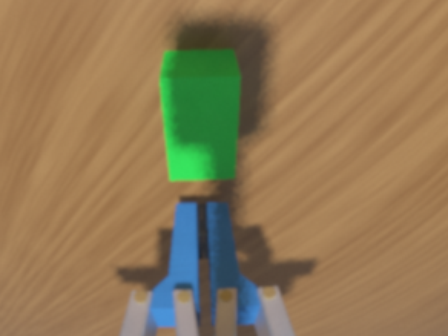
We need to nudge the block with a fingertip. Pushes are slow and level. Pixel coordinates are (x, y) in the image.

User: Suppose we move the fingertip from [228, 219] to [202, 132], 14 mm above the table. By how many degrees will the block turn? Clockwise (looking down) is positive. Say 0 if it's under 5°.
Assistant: 0
